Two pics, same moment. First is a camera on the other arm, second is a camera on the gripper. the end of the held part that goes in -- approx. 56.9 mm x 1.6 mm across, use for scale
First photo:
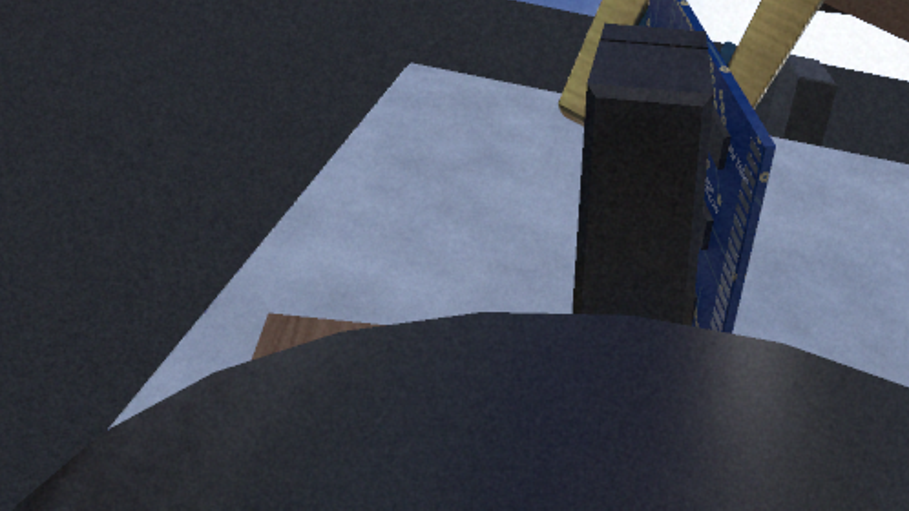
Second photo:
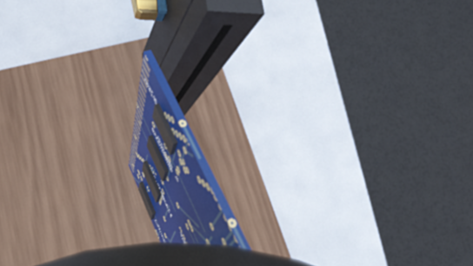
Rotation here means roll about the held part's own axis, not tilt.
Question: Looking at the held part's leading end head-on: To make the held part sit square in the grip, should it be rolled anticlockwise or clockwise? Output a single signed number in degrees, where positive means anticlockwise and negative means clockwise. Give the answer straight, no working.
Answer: -14
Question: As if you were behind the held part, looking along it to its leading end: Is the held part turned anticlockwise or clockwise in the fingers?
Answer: clockwise
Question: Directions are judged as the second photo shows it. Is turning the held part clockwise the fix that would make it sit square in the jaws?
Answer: no
